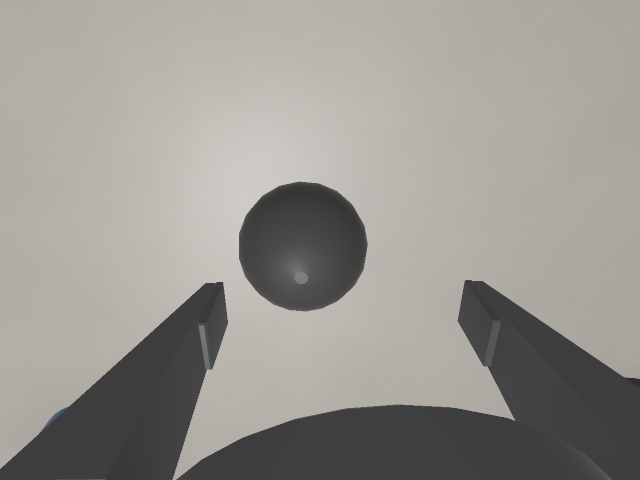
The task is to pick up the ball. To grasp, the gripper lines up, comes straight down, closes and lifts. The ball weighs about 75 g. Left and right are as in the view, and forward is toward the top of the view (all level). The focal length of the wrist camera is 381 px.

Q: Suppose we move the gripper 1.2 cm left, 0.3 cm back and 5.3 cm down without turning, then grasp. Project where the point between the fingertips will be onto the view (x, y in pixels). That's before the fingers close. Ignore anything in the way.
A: [310, 246]

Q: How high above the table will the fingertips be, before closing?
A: 3.4 cm

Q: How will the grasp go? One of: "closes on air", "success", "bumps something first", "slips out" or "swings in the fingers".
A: success
